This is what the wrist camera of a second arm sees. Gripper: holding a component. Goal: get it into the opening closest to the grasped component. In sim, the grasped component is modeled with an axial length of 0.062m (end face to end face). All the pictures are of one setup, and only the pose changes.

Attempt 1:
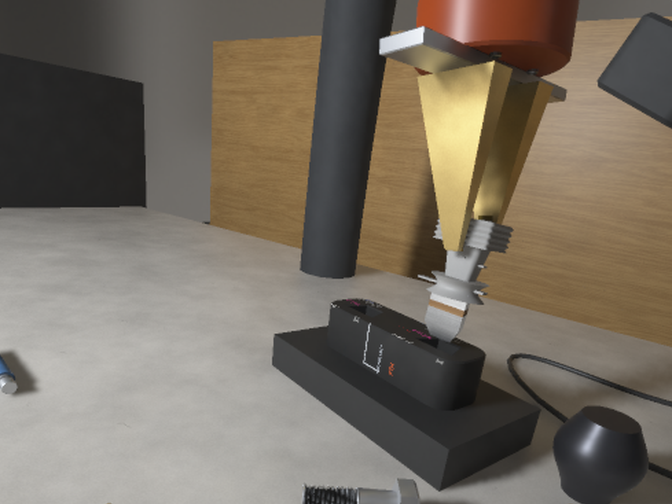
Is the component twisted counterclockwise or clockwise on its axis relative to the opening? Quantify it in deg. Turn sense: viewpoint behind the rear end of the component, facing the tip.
5° counterclockwise
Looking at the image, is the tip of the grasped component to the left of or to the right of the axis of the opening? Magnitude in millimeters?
0 mm
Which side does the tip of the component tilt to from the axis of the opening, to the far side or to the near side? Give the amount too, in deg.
6° to the near side
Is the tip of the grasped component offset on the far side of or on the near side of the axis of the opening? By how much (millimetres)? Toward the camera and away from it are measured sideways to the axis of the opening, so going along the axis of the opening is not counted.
0 mm
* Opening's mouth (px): [441, 344]
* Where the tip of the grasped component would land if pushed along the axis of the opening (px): [441, 344]

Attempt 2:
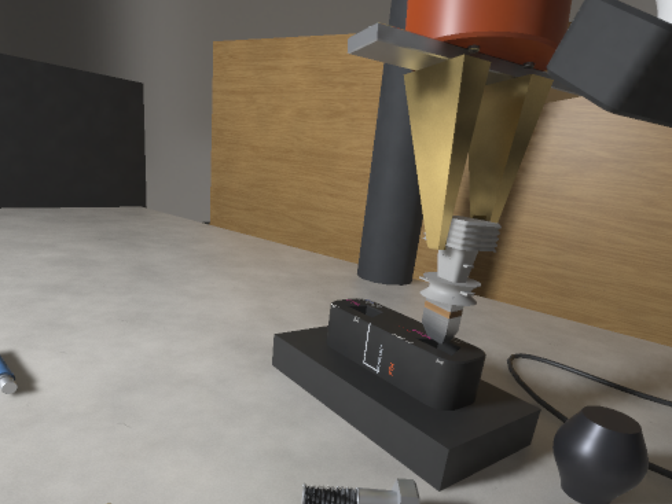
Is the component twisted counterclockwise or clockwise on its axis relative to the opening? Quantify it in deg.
14° clockwise
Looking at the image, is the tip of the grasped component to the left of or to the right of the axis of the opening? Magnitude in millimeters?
1 mm left
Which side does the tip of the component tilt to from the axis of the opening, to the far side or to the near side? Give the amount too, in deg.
2° to the near side
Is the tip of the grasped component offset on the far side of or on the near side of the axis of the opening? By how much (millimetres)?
4 mm to the near side
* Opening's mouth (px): [441, 344]
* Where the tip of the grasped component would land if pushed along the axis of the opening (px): [438, 346]

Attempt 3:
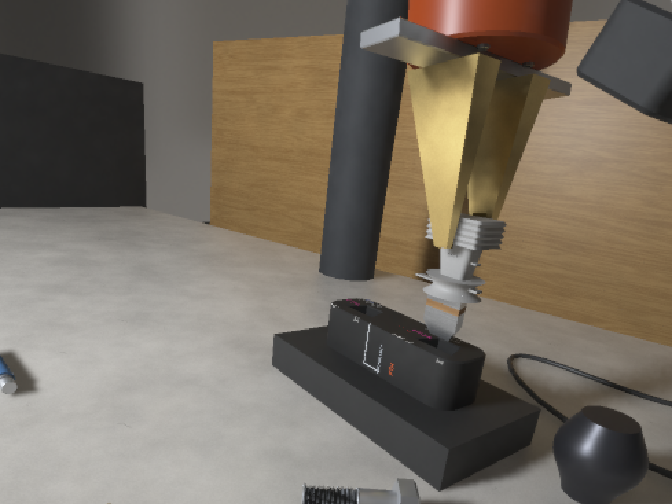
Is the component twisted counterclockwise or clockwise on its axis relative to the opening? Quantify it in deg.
0°
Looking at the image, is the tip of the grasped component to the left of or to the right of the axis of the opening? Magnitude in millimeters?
0 mm
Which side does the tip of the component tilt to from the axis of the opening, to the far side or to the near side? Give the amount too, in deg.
0°
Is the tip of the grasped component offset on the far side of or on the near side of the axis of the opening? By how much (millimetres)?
0 mm
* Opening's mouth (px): [441, 344]
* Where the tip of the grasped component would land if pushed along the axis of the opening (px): [441, 344]

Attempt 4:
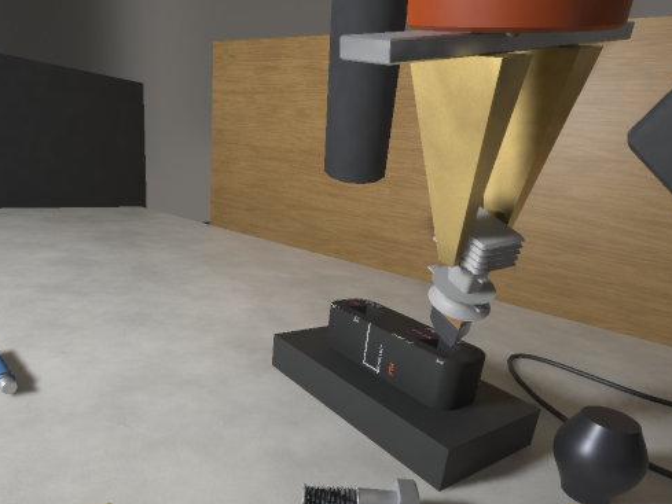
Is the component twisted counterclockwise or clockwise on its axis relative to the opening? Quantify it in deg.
11° clockwise
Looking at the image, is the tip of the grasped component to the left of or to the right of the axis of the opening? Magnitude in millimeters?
3 mm right
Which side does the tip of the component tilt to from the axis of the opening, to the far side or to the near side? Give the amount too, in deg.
20° to the far side
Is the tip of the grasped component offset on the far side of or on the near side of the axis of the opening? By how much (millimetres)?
14 mm to the near side
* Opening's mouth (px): [441, 344]
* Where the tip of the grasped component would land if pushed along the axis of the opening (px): [444, 354]
